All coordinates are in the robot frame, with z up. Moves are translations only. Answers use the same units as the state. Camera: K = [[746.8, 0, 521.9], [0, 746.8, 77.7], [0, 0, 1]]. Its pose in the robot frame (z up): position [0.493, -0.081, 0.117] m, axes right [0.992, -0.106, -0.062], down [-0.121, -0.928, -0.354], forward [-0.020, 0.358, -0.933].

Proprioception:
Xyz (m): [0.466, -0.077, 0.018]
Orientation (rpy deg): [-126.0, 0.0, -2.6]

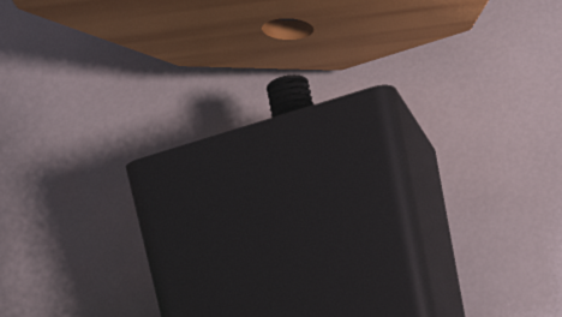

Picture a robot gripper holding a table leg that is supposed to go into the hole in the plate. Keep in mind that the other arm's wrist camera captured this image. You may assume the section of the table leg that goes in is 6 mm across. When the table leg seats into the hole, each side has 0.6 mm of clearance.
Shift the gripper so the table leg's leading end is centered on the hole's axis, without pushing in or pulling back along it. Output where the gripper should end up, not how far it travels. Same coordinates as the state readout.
[0.466, -0.077, 0.018]
